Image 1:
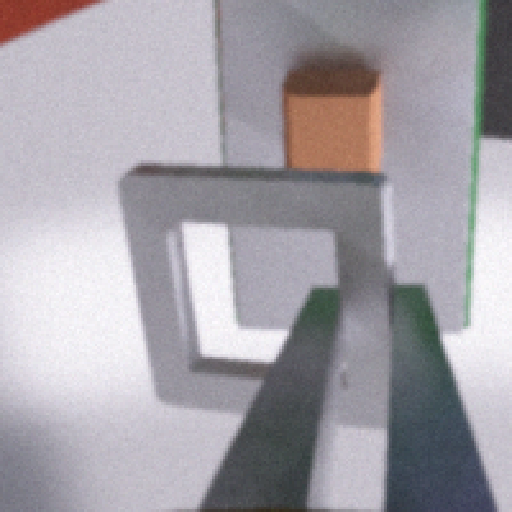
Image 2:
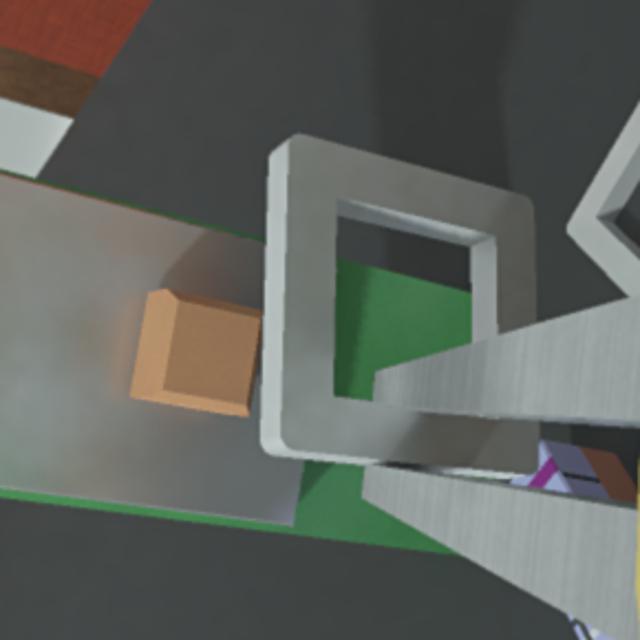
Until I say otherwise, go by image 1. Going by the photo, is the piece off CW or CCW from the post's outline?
It's off 3° CCW.
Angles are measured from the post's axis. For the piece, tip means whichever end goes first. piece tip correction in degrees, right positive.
-11
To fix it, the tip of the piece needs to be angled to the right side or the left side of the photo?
It needs to be angled to the left side.
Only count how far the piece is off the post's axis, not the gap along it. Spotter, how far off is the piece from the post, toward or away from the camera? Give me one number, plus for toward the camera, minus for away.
-1.4 mm
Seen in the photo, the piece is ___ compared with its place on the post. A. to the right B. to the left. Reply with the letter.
B
